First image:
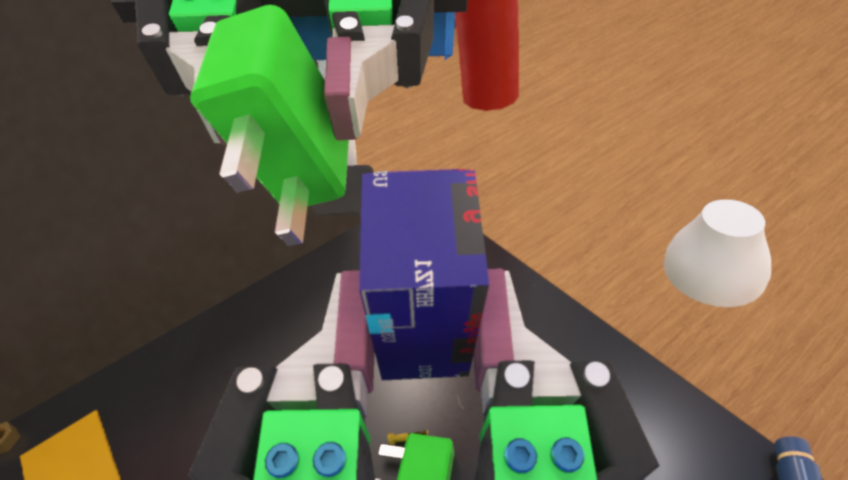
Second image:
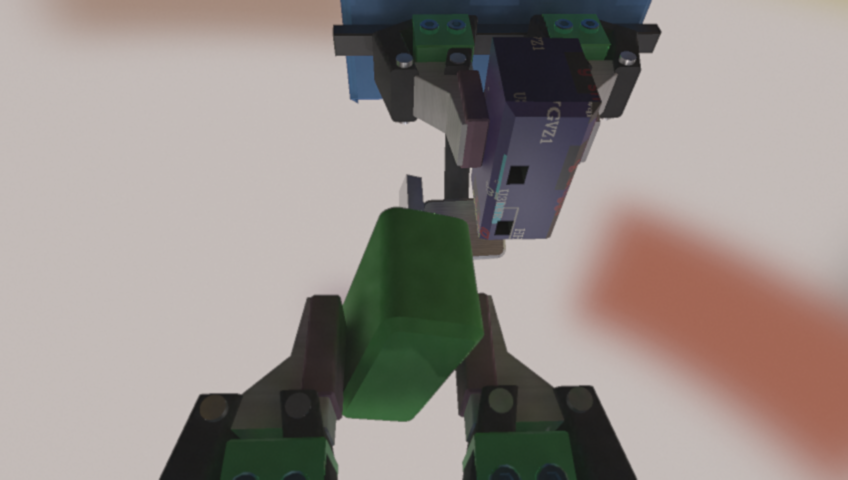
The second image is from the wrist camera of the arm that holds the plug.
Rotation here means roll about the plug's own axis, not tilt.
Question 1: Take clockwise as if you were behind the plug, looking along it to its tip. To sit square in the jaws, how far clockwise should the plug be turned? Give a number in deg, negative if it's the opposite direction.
-17

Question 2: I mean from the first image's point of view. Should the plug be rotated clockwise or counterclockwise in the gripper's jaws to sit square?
clockwise

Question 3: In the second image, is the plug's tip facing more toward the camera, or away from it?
away

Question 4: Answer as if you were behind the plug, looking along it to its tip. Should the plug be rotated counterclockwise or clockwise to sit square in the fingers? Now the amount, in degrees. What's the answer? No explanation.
counterclockwise, 17°

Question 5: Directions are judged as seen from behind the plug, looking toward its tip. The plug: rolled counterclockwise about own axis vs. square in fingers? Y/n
no
